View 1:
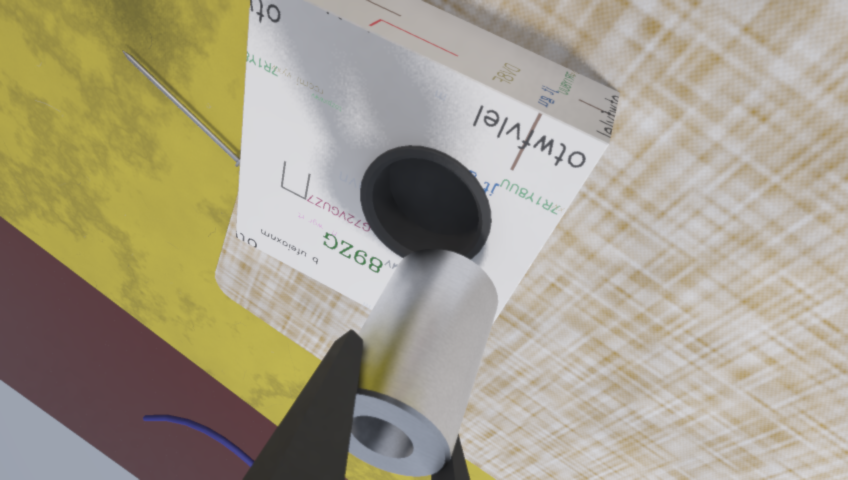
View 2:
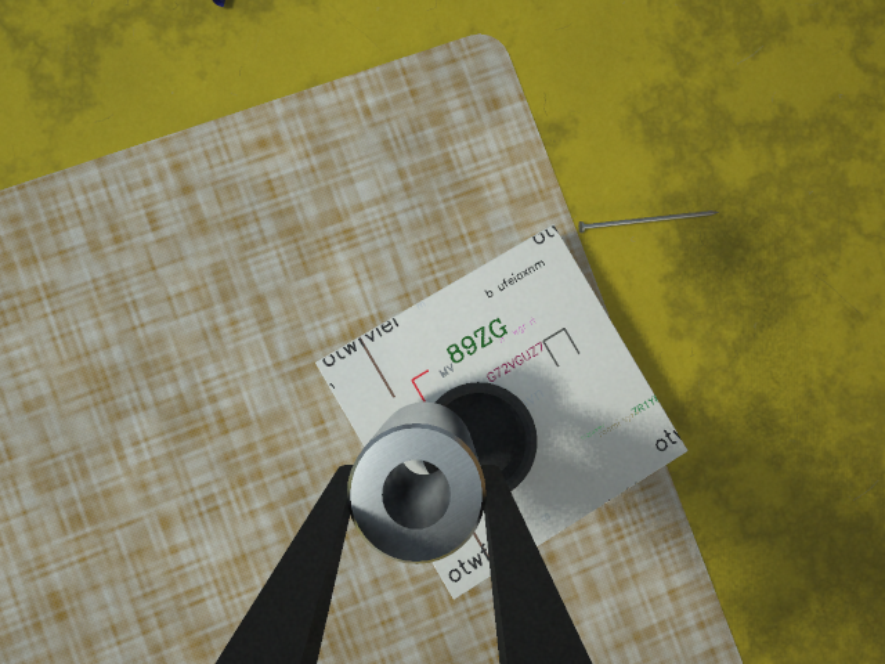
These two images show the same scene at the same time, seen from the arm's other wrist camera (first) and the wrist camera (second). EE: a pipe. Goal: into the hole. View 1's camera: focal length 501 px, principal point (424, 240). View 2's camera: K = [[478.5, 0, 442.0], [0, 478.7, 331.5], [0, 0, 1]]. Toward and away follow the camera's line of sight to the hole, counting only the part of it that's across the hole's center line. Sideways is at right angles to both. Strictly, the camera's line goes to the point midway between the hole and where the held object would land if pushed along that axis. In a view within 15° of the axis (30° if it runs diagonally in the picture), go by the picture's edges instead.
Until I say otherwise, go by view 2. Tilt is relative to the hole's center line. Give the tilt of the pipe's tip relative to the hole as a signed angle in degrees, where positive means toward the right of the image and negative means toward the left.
+3.2°
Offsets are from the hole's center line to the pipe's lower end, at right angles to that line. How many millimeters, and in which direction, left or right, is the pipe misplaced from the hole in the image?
23.5 mm, left
